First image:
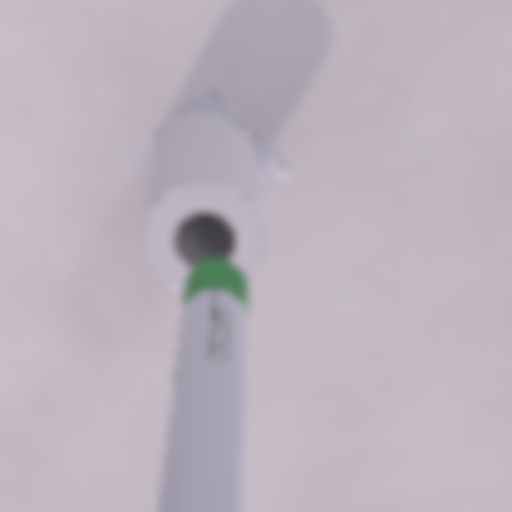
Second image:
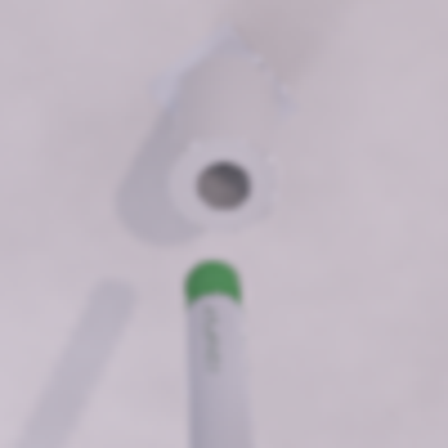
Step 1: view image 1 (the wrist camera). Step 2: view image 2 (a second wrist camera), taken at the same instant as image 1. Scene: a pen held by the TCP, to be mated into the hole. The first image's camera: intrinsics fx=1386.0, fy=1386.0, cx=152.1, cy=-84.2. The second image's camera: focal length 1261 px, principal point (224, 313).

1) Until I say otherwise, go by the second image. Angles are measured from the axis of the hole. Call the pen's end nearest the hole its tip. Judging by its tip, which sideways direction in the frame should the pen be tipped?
Right
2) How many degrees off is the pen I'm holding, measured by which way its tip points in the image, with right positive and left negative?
-3.2°
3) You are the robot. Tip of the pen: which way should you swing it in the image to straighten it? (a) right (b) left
a
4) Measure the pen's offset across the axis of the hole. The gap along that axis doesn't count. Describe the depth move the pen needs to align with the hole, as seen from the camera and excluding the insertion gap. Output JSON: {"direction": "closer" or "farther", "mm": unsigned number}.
{"direction": "closer", "mm": 4}
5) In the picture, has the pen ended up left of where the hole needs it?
Yes
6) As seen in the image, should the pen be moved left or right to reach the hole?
Right
